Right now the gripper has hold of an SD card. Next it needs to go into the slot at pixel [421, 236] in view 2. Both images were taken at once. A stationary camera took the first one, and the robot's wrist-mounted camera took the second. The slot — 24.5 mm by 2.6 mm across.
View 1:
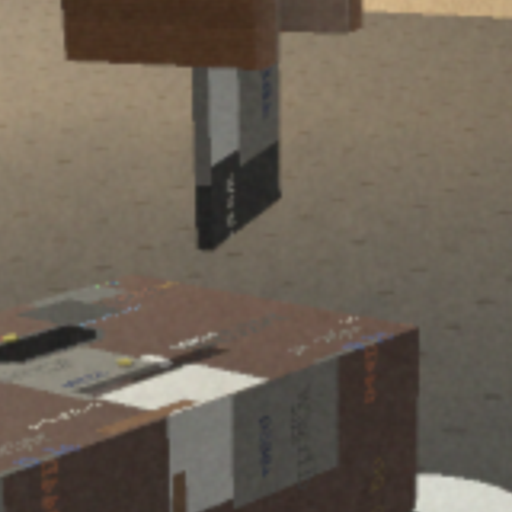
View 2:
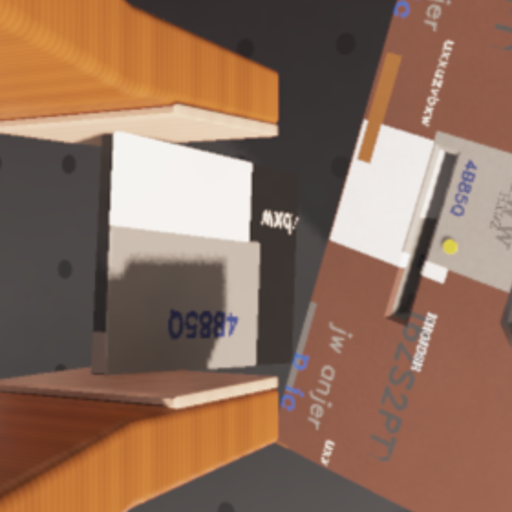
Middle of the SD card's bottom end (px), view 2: [289, 268]
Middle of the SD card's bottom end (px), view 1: [240, 224]
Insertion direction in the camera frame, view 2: [0.44, 0.00, 0.90]

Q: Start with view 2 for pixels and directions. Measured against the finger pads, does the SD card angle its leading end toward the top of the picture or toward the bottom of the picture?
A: Down

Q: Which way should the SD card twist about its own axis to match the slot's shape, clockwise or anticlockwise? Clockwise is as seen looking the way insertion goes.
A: Clockwise

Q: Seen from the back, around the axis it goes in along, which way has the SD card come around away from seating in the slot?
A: Counterclockwise
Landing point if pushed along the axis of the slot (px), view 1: [242, 368]
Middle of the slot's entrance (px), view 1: [153, 370]
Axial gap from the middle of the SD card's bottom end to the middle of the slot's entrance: 18.0 mm
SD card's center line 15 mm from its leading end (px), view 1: [237, 101]
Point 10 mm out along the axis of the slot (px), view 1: [151, 291]
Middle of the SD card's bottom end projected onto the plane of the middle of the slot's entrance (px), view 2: [358, 267]

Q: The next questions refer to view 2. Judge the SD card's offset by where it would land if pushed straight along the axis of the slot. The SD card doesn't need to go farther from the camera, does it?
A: No, it doesn't.

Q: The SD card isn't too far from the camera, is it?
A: Yes, it is.
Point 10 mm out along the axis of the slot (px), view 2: [388, 234]

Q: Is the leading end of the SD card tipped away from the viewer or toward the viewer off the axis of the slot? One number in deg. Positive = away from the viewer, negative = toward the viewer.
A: -1
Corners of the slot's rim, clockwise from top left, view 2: [438, 149], [455, 154], [404, 321], [389, 314]
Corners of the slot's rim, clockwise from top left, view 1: [78, 390], [208, 347], [224, 351], [95, 394]

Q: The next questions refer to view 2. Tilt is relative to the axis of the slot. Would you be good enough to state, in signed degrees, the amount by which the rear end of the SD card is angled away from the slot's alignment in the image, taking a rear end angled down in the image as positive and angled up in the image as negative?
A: -4°

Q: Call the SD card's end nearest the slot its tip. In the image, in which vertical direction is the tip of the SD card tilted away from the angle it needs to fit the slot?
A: Down

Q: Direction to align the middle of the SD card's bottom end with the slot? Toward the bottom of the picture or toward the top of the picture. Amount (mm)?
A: Up, 4.5 mm

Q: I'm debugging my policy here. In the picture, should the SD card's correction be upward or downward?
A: Upward
